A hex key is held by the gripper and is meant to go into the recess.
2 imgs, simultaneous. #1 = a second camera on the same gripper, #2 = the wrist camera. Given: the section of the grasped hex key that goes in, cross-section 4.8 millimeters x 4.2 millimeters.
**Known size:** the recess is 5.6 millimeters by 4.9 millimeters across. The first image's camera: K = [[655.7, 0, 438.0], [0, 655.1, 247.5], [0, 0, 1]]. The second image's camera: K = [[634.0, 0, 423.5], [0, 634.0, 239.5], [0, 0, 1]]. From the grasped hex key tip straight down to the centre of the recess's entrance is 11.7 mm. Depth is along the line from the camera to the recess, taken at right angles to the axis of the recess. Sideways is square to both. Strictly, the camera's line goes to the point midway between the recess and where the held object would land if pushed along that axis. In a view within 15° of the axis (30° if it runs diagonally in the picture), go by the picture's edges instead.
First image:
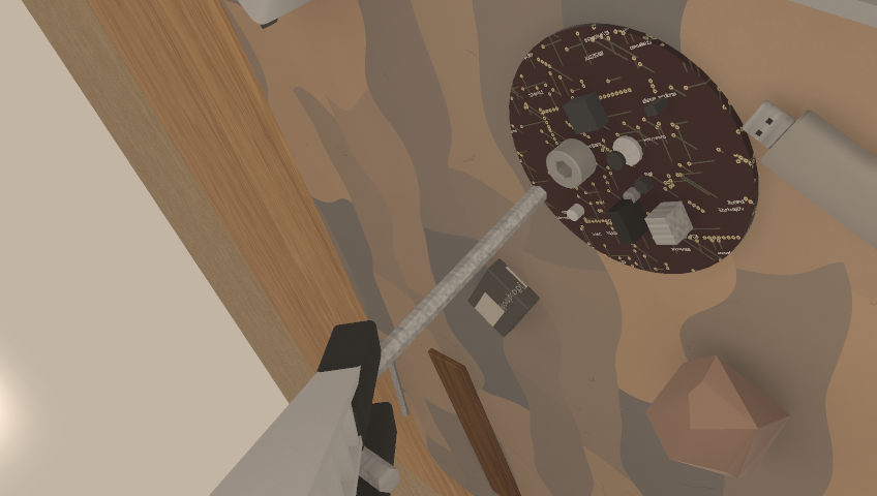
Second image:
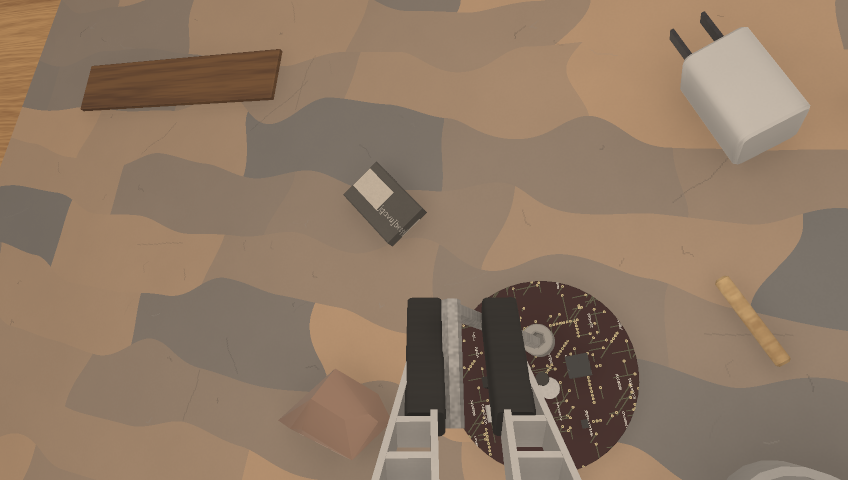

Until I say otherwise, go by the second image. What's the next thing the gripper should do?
Swing the hex key's tail end 6° right, pivoting on its tip. Turn it 8° counterclockwise, as seen from its tail end. Move the hex key 1 mm left and 2 mm toward the top of the picture. Then push it straight in.
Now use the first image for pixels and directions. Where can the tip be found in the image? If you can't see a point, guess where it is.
(540, 191)
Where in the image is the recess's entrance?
(562, 170)
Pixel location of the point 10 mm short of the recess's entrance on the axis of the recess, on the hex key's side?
(539, 190)
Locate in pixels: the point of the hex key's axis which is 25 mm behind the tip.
(479, 255)
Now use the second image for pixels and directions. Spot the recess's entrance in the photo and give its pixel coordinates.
(536, 339)
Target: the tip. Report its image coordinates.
(534, 342)
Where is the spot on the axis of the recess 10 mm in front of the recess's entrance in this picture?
(532, 335)
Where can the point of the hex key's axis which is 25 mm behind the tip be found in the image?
(514, 334)
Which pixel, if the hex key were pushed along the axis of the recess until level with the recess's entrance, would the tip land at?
(539, 345)
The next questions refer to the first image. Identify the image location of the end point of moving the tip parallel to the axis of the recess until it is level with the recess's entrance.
(568, 167)
